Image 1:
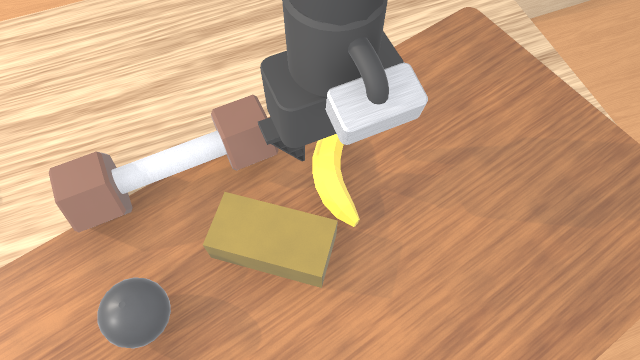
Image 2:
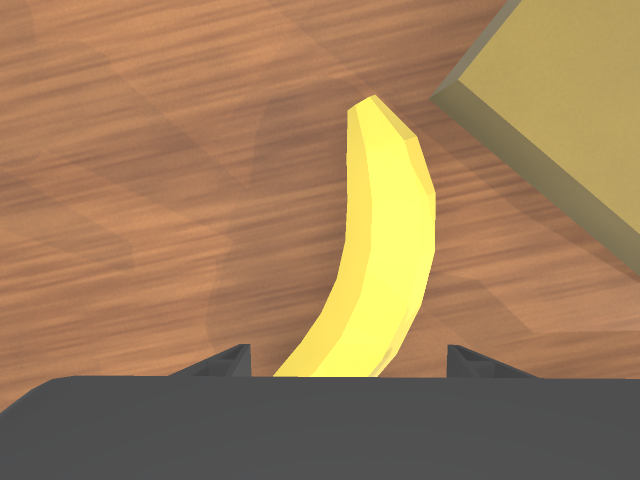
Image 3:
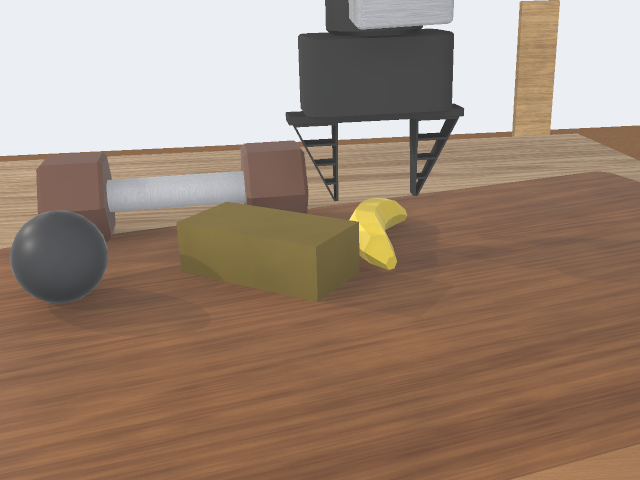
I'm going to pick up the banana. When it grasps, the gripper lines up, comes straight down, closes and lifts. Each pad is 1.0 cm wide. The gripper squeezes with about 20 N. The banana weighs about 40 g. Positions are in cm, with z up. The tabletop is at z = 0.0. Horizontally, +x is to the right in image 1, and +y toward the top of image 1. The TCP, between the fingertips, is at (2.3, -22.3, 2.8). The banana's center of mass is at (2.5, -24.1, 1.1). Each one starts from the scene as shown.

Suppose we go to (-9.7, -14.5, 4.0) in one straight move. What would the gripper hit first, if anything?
The dumbbell

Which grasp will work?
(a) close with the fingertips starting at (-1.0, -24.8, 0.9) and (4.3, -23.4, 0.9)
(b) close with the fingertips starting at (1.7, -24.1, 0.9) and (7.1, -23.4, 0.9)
(a)

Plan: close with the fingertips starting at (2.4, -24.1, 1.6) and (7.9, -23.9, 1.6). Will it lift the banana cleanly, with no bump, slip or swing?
No

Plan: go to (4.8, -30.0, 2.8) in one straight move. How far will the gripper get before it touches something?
About 5.9 cm

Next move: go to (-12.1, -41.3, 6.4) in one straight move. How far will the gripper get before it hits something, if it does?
All the way

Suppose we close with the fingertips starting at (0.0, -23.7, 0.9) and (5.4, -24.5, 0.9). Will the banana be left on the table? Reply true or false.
false
